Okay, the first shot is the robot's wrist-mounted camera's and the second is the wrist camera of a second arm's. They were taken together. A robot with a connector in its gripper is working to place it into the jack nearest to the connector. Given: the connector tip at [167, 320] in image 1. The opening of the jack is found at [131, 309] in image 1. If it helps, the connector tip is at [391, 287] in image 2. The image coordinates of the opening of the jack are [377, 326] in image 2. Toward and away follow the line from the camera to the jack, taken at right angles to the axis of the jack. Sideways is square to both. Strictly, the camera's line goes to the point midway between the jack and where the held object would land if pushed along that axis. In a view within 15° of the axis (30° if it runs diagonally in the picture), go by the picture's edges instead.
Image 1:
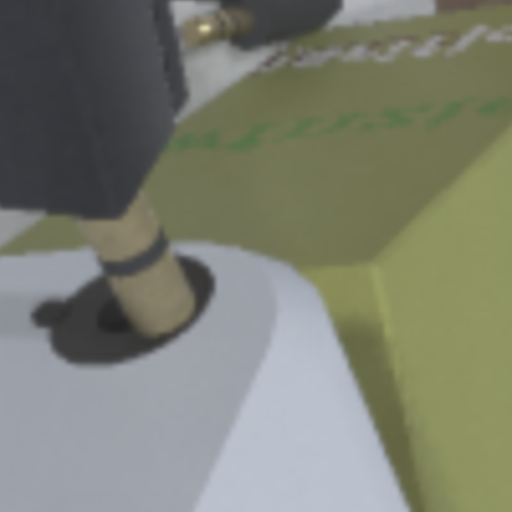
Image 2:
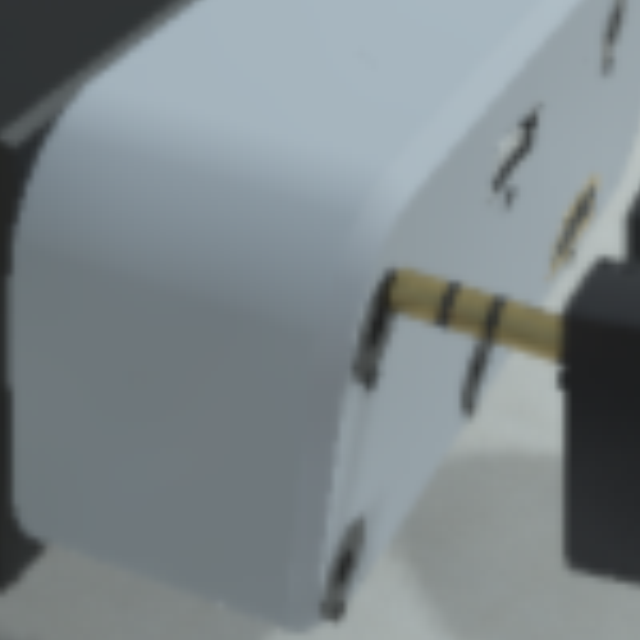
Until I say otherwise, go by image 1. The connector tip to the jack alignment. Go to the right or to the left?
left
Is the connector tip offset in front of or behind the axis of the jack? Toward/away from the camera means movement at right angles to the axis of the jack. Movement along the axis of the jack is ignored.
in front
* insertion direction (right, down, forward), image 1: [0.27, 0.67, 0.69]
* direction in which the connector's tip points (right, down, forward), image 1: [0.28, 0.66, 0.70]
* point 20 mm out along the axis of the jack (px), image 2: [635, 410]
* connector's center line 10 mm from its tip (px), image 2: [520, 326]
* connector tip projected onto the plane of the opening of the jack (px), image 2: [388, 287]
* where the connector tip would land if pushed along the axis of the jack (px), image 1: [168, 323]
